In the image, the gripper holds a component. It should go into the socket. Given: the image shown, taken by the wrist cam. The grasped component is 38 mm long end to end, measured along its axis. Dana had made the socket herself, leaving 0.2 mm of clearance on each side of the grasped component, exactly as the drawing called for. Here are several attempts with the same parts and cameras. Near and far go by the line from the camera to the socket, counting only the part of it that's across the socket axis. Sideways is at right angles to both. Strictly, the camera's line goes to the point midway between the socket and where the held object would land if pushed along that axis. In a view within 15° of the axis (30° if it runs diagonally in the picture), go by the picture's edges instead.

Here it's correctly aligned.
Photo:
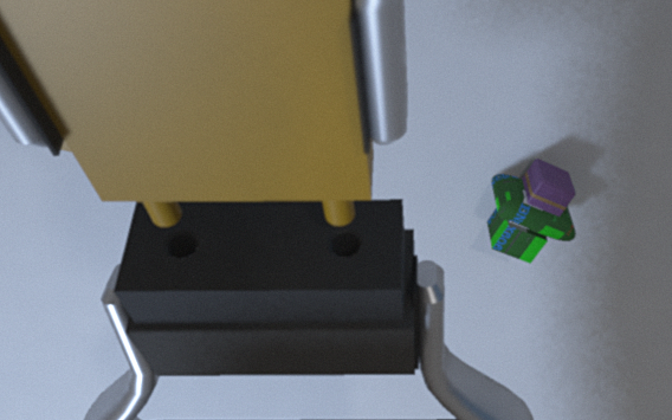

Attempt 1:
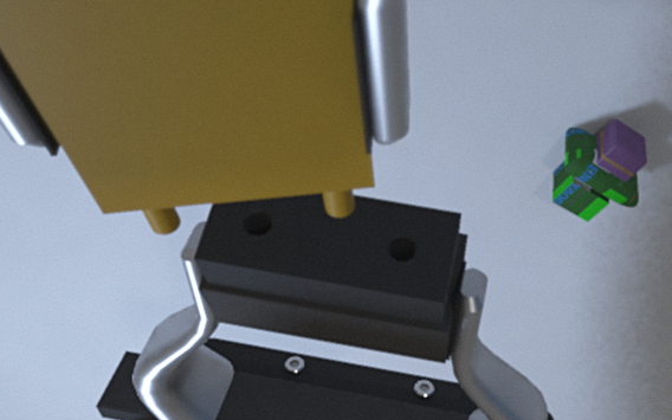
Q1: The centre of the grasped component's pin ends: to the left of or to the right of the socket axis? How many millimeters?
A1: 10.1 mm left

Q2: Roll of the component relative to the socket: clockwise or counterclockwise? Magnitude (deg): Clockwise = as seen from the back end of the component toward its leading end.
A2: 18° counterclockwise
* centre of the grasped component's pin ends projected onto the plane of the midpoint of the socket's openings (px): (274, 267)

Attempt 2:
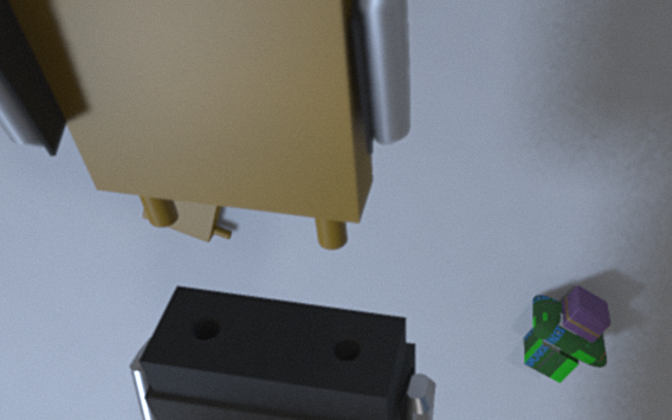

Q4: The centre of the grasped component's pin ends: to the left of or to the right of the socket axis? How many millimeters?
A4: 0.0 mm

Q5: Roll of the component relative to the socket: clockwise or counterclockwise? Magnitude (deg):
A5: 0°
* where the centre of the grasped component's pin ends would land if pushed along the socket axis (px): (275, 338)
